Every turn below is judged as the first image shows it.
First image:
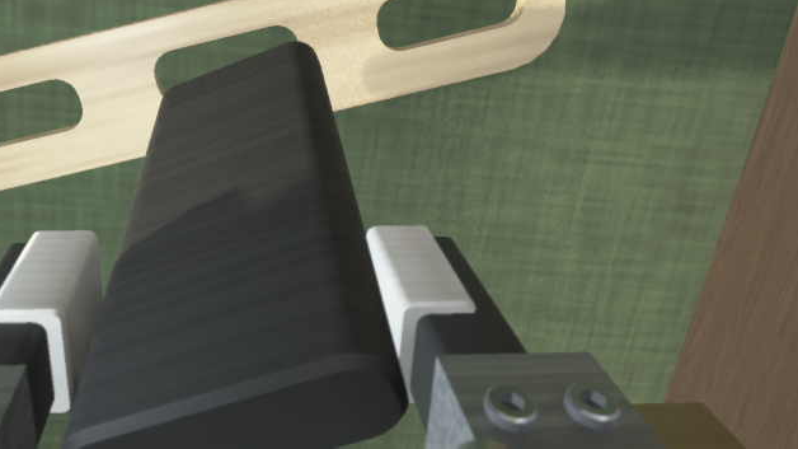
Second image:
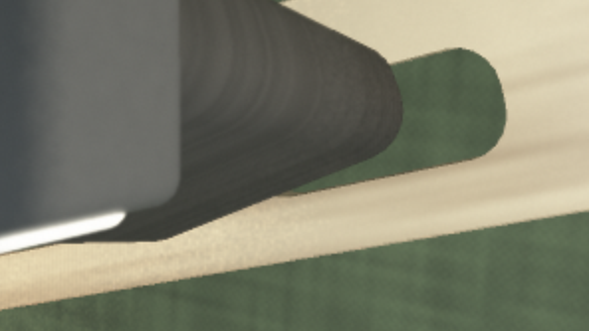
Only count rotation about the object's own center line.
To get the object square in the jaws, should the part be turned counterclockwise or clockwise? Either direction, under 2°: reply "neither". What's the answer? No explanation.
clockwise
